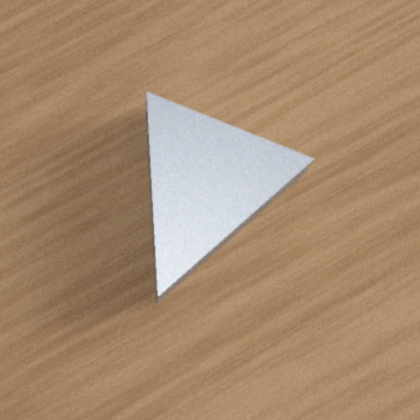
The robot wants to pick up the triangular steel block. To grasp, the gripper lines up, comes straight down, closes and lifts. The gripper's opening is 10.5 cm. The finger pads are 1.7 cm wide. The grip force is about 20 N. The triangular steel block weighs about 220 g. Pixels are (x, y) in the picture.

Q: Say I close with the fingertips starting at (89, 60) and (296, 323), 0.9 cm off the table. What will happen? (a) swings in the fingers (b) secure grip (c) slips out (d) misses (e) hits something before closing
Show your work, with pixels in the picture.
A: Way in: clear.
The fingers overlap it by 1.0 cm from their tips.
Width at the pads: 4.9 cm
Once gripped, the pads press on it head-on.
Weight: about 220 g
Center of mass: (204, 188), 0.6 cm horizontally from the middle of where it's gripped
The pads can hold that.
Answer: b
